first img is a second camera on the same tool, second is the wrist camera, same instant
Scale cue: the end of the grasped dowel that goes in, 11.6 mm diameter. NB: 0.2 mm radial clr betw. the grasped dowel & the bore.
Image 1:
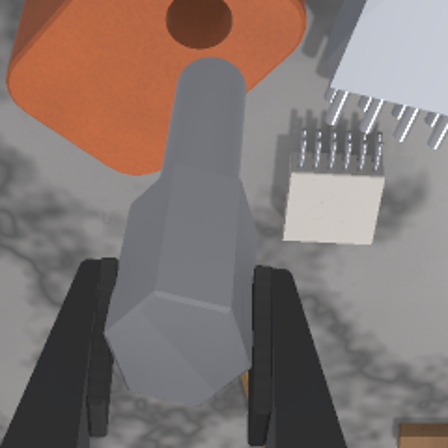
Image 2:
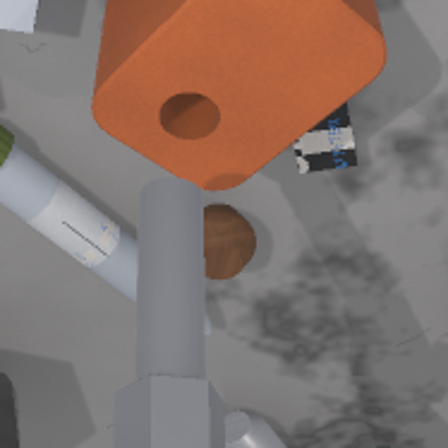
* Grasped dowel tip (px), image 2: (171, 196)
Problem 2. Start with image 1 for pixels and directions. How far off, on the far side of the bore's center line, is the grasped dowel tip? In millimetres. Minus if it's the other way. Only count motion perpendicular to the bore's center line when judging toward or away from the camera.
-1.8
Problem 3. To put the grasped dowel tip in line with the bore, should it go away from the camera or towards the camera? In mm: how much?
1.8 mm away
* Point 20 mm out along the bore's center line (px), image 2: (188, 182)
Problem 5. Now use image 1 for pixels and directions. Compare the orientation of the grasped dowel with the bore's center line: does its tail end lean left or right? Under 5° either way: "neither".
neither
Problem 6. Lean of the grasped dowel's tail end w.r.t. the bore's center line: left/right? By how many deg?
2° left
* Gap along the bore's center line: 22.1 mm
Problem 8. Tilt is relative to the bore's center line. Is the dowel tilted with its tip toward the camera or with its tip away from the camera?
It's tilted 11° with its tip away from the camera.
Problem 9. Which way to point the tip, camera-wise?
Toward the camera.
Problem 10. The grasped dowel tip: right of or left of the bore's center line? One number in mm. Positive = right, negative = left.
3.0
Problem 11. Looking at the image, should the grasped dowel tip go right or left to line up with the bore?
Left
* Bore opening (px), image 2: (189, 116)
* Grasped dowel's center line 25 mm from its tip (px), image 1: (201, 164)
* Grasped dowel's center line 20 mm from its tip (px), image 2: (170, 290)
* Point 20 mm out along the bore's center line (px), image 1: (193, 90)
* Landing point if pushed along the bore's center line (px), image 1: (216, 12)
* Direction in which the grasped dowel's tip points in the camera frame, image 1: [0.09, -0.63, 0.77]
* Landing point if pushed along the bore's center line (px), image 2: (174, 122)
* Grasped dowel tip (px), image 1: (211, 90)
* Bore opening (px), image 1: (198, 20)
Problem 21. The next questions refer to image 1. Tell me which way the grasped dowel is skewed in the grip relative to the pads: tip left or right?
Right
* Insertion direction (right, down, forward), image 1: [0.07, -0.77, 0.63]
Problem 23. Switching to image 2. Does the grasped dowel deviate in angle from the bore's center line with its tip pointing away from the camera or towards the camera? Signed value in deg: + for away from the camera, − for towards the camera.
-11
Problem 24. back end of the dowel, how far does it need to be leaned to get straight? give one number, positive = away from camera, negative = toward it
-11°
